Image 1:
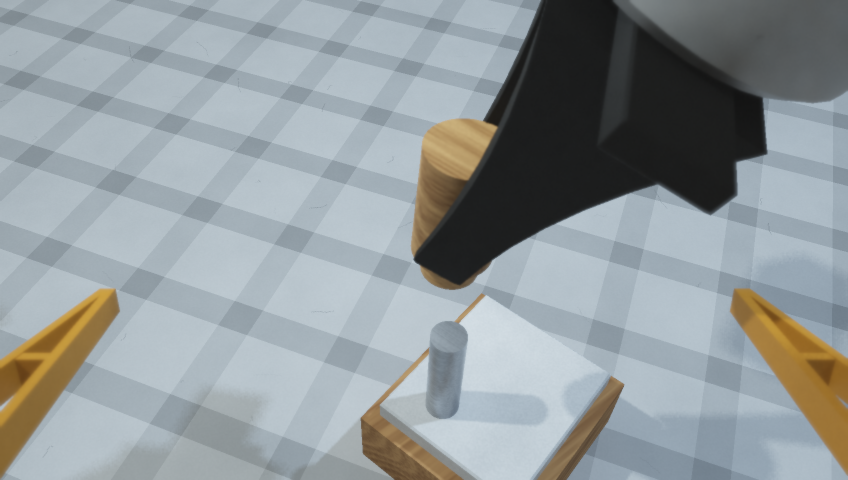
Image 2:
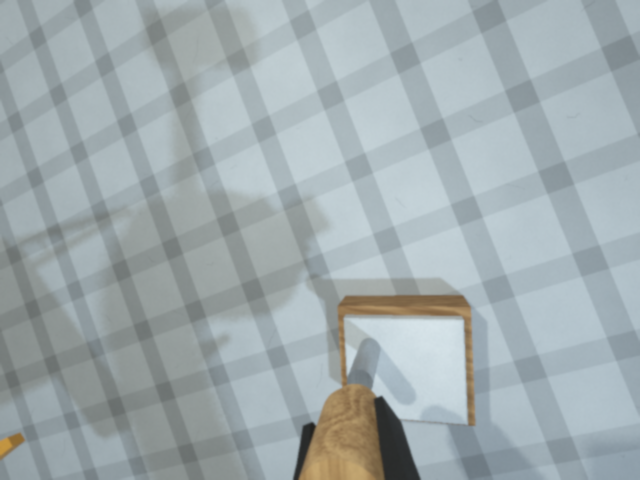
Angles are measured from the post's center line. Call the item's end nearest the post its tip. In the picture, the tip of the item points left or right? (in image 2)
left
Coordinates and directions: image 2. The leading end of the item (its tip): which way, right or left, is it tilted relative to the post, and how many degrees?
Left, 3°
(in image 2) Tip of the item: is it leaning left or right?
Left.
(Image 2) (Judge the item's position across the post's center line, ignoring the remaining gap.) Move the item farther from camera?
Yes
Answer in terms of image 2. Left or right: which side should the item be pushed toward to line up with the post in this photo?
left
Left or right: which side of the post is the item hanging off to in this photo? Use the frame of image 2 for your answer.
right
